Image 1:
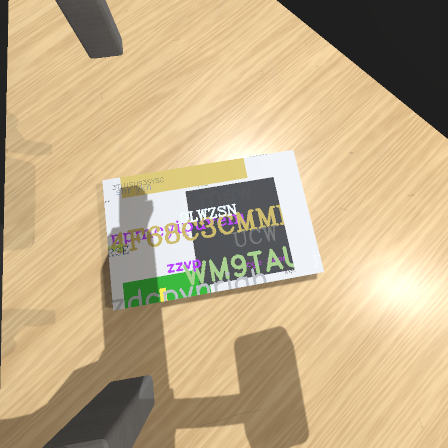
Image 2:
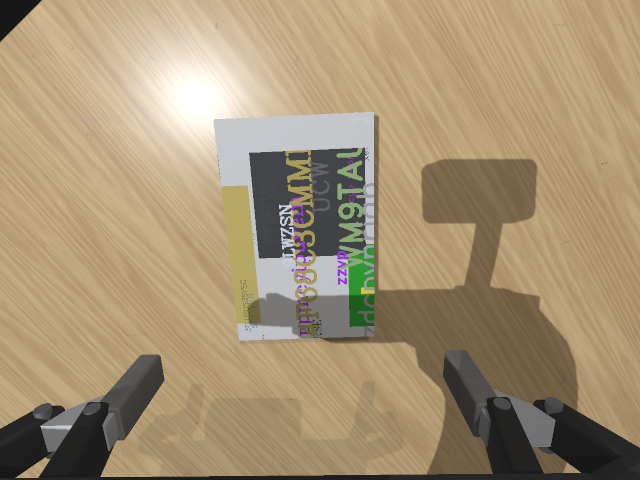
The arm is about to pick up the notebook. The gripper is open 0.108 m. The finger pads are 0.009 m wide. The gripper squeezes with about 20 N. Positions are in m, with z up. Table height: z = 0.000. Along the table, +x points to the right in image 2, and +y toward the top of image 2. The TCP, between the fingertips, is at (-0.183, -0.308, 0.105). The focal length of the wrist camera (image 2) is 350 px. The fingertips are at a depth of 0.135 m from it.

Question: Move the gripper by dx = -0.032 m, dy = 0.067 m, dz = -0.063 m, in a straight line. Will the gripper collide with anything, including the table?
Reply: No.
